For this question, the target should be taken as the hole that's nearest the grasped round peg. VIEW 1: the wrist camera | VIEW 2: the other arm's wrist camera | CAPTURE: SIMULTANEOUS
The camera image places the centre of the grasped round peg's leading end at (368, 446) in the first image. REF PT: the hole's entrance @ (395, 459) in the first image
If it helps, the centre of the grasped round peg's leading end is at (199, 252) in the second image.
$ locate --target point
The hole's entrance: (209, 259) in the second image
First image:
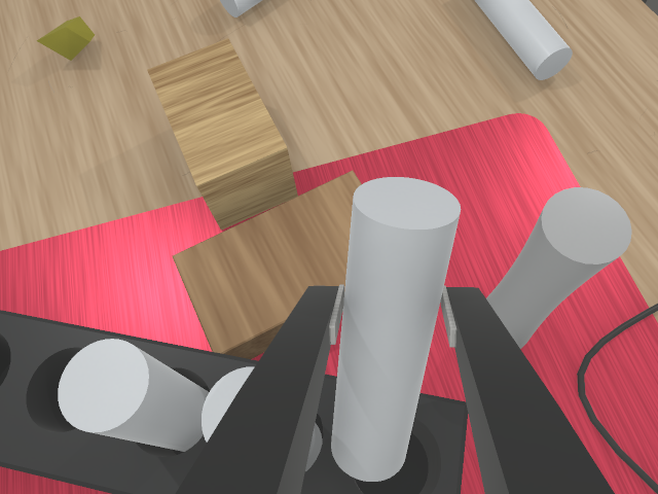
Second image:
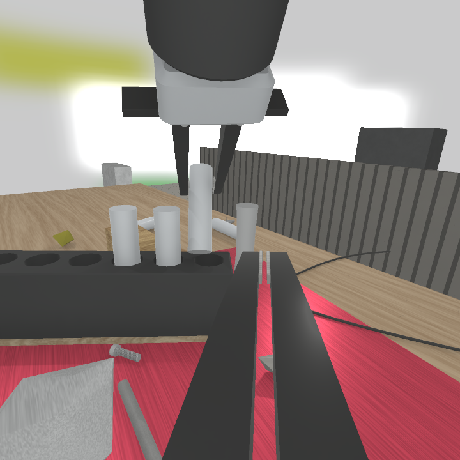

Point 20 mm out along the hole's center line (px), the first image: (399, 455)
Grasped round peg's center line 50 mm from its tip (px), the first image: (388, 316)
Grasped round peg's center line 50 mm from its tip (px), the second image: (200, 198)
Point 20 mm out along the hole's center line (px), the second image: (209, 239)
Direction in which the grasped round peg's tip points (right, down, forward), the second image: [0.01, 0.97, -0.22]
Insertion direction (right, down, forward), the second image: [-0.03, 0.95, 0.32]
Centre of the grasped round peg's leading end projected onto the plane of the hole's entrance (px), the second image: (199, 259)
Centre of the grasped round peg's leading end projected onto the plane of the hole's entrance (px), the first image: (368, 448)

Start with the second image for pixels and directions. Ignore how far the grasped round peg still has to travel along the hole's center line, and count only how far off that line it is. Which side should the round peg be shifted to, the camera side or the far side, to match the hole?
The camera side, 1.5 mm.

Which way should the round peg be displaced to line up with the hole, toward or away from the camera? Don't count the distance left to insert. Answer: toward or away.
toward

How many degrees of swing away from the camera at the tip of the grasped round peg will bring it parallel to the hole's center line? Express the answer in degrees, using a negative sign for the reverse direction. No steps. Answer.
32

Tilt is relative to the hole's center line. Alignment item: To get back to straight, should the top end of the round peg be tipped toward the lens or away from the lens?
The top end should be tipped 32° toward the lens.

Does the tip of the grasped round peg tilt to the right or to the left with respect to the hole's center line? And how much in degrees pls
0°
